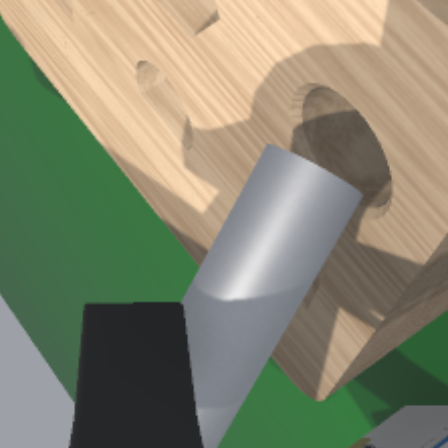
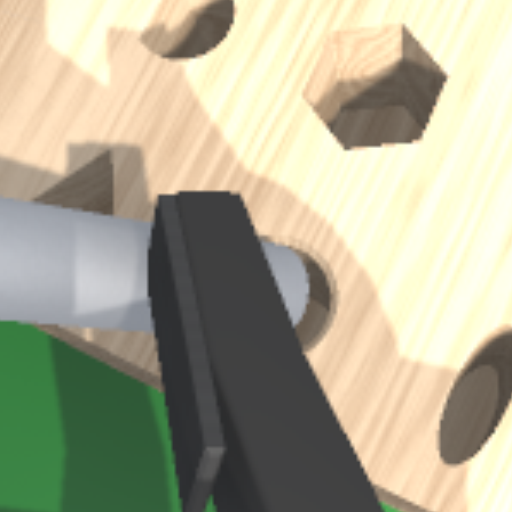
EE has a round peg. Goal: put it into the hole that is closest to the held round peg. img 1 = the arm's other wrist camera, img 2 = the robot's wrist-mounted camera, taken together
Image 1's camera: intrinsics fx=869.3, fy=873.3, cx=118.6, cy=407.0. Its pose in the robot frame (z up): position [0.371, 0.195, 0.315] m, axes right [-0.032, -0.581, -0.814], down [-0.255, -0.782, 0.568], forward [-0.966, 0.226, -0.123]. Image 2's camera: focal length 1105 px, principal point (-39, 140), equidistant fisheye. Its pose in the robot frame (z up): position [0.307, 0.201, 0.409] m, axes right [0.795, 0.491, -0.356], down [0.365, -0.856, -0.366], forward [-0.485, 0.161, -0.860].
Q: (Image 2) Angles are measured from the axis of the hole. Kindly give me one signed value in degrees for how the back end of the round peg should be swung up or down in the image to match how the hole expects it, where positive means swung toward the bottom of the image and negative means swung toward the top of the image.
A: -4°

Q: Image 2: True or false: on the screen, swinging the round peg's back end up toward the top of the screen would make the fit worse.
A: False

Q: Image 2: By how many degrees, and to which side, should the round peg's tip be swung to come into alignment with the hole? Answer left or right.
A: 33 degrees, left

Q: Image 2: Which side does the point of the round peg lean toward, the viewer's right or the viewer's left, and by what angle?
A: The viewer's right, 33°
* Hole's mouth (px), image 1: (339, 153)
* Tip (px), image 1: (314, 170)
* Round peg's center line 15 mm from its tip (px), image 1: (250, 283)
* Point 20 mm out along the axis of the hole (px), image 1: (203, 246)
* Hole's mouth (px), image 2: (271, 298)
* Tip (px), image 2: (269, 291)
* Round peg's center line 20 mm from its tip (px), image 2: (165, 279)
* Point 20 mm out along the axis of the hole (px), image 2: (255, 258)
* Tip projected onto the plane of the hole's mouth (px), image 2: (272, 298)
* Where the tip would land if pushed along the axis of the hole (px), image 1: (339, 153)

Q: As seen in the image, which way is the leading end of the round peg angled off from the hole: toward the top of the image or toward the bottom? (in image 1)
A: top

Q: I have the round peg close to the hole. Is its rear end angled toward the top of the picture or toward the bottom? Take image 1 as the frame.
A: Bottom

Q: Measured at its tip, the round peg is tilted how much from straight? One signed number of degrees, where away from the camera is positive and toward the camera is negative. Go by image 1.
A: -20°
